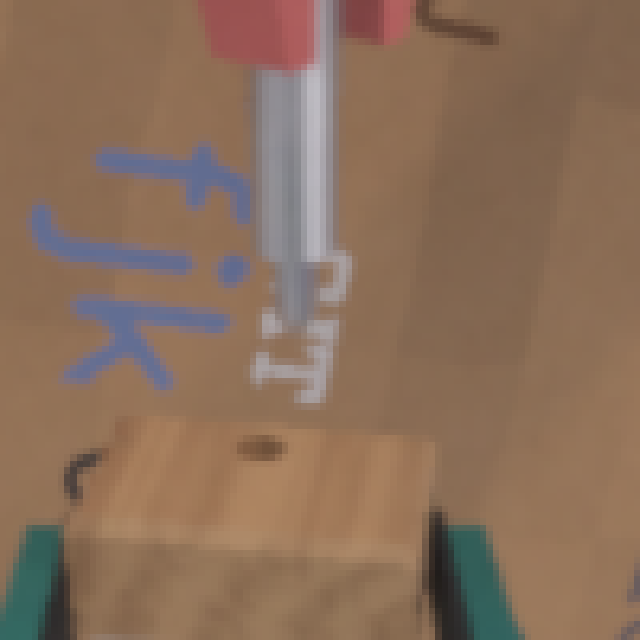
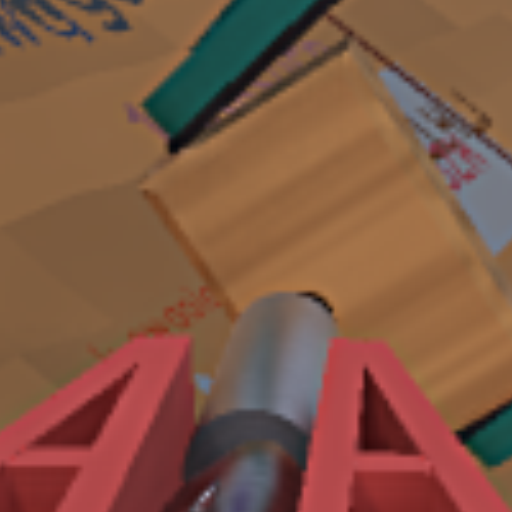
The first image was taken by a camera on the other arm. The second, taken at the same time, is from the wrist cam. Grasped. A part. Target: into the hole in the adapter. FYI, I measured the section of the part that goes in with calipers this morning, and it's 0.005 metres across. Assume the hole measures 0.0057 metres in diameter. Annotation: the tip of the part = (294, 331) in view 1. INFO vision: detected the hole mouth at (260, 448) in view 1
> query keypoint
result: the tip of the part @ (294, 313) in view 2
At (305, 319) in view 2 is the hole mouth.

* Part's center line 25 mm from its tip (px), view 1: (293, 108)
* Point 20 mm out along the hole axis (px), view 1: (257, 291)
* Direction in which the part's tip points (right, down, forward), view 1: [0.02, 0.83, 0.56]
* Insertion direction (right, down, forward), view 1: [0.02, 0.83, 0.56]
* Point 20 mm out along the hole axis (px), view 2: (291, 382)
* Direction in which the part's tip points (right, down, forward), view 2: [0.00, -0.33, 0.94]
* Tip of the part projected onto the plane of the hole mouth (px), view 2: (306, 266)
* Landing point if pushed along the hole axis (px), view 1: (295, 466)

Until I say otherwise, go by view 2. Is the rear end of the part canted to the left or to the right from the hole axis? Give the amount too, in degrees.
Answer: 0°

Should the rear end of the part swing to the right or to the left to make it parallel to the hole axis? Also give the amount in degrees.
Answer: 0°

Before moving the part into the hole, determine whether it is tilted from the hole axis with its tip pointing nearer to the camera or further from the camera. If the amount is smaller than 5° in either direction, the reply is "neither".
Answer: neither

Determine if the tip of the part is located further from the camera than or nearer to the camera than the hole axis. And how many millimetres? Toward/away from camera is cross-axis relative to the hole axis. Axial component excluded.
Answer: Nearer, 5.4 mm

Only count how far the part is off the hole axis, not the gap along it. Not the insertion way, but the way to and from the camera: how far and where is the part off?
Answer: 5.4 mm too close to the camera

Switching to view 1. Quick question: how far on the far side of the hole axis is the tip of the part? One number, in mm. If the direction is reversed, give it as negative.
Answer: -3.9

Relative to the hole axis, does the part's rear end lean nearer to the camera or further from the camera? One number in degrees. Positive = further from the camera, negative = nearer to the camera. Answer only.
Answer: 0

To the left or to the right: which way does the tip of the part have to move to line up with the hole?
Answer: Left

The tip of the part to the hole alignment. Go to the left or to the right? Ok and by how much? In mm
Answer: Left, 3.9 mm
